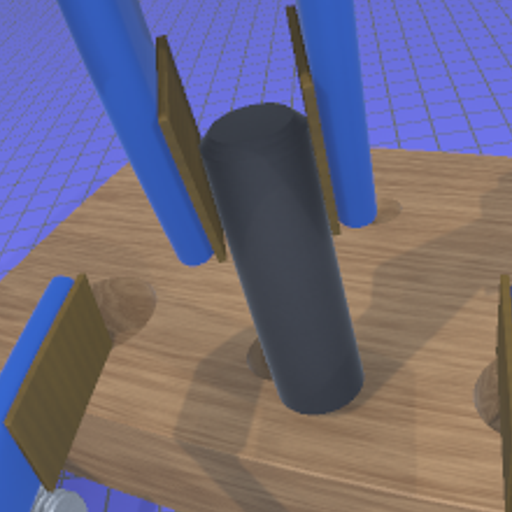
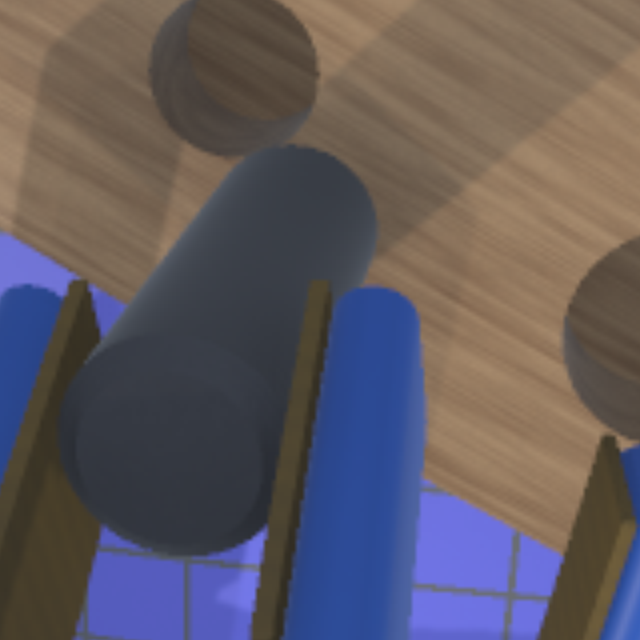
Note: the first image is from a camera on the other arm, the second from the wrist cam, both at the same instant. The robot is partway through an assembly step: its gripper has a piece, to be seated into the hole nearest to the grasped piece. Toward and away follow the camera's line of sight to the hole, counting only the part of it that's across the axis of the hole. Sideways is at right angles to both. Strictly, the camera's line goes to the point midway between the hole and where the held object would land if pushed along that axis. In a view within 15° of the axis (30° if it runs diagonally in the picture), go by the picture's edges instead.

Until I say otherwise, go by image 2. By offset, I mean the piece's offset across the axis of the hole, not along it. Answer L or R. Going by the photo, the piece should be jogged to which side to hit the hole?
L

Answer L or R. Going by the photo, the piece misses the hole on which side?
R

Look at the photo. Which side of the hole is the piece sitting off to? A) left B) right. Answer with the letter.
B

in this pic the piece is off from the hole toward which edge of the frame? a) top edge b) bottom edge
b
